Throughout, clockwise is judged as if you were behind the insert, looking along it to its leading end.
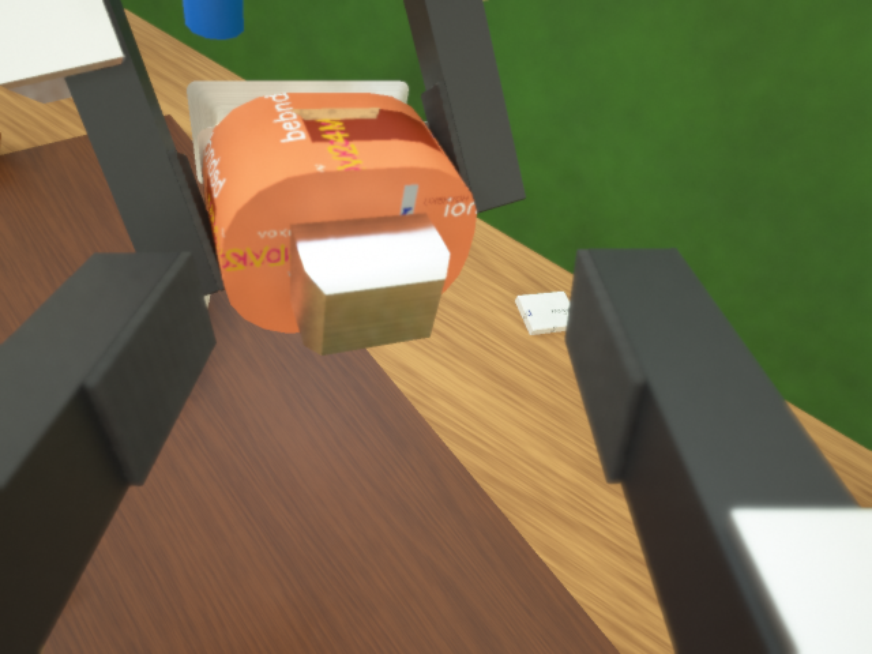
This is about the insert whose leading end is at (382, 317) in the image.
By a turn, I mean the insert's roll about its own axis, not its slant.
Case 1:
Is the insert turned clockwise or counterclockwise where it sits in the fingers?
counterclockwise
